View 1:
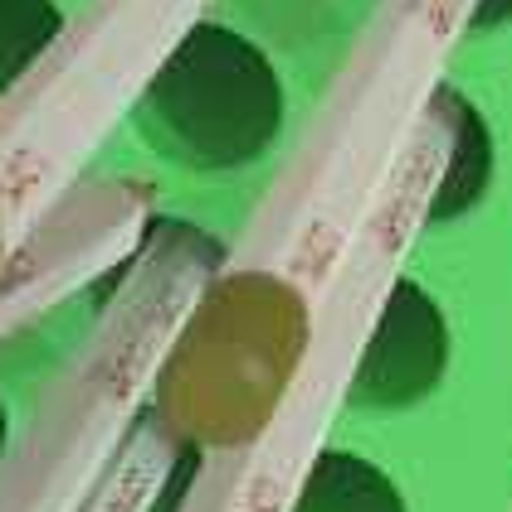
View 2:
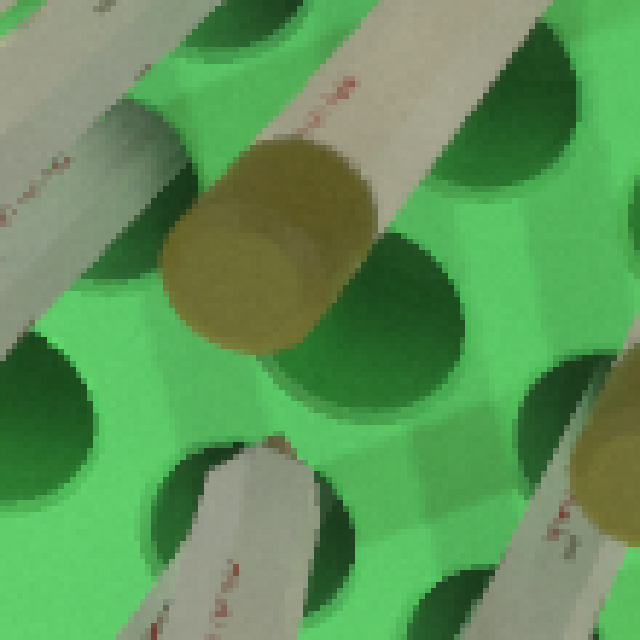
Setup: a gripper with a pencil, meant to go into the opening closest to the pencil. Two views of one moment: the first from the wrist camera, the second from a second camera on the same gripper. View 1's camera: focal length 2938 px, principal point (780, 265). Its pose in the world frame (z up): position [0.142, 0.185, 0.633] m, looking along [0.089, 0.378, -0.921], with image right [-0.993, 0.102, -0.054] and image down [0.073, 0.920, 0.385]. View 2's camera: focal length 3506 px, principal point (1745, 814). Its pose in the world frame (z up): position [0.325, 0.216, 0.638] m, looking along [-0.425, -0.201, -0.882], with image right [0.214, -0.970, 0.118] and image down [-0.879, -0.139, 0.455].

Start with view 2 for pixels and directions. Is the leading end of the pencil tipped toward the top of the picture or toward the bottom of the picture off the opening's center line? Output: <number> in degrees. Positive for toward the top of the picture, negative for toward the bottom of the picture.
-2

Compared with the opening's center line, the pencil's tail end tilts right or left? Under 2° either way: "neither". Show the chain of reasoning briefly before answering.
Leading end at (279, 438)
30 mm back along its center line: (242, 588)
If it were straight, that would be at (160, 608)
The difference has a component of 82.6 px right
At about 16.35 px/mm, that's 82.6 / 16.35 = 5.1 mm
Its tail end leans asin(5.1 / 30) = 10° that way, so its leading end points left
=> Right

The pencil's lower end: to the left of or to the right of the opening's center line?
Left

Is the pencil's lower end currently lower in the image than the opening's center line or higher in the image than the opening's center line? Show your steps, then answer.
Leading end at (279, 438), opening at (358, 321)
Gap along the axis ≈ 21.9 mm
Pushed straight in, it lands at (351, 335)
Its miss has a component of 13.7 px toward the bottom of the picture
Scale that way ≈ 12.67 px/mm
Offset = 13.7 / 12.67 = 1.1 mm
=> Lower
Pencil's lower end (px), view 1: (155, 185)
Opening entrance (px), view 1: (199, 100)
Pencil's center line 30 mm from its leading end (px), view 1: (25, 265)
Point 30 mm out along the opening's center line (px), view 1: (117, 214)
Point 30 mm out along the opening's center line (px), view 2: (257, 465)
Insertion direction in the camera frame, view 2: [-0.12, -0.46, 0.88]
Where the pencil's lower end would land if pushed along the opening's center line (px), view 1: (212, 103)
